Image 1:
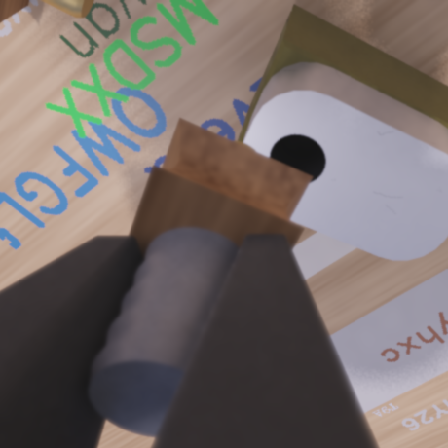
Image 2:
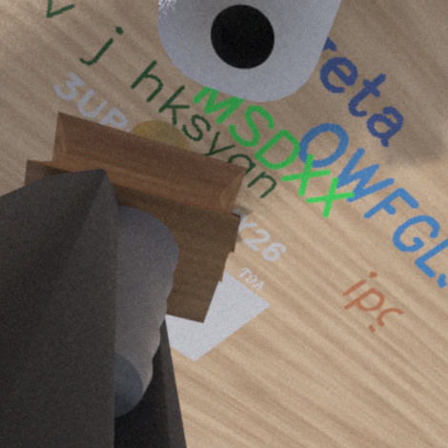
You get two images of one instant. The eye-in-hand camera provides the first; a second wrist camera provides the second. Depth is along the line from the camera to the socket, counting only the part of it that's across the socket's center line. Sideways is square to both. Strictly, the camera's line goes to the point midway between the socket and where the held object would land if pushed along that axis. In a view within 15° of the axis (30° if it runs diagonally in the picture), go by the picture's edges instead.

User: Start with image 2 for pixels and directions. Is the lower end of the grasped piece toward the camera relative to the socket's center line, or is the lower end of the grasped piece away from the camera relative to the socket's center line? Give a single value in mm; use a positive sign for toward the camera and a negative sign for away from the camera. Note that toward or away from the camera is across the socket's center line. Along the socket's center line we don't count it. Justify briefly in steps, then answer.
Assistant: Image 2: leading end at (159, 145), socket at (242, 37)
Image 1: leading end at (235, 165), socket at (297, 160)
Let g be the gap along the axis, d the offset away from image 2's camera, and s the offset to the right in image 2
s ≈ -6.7 mm
In image 2 it looks 20.9 mm out along the axis: 0.33 g + 0.94 d + 0.07 s = 20.9
In image 1 it looks 2.8 mm out along the axis: 0.47 g - 0.3 d + 0.83 s = 2.8
Solving: g = 26.4 mm, d = 13.5 mm
Answer: -13.5

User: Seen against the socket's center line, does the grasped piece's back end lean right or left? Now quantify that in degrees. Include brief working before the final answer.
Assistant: Leading end at (159, 145)
30 mm back along its center line: (121, 259)
If it were straight, that would be at (111, 255)
The difference has a component of 10.3 px right
At about 8.02 px/mm, that's 10.3 / 8.02 = 1.3 mm
Its back end leans asin(1.3 / 30) = 2° that way, so its leading end points left
Answer: right, 2°

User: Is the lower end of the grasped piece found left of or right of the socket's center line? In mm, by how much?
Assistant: left, 6.7 mm
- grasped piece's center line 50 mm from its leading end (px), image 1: (153, 398)
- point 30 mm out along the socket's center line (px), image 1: (284, 238)
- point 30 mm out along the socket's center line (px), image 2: (222, 103)
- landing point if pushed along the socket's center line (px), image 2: (187, 83)
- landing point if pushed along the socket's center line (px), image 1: (256, 104)

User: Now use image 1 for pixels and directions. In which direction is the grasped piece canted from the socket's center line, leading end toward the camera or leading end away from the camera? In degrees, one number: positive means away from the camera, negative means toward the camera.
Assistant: -2

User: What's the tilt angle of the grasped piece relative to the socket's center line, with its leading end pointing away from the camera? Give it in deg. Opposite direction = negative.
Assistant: -2
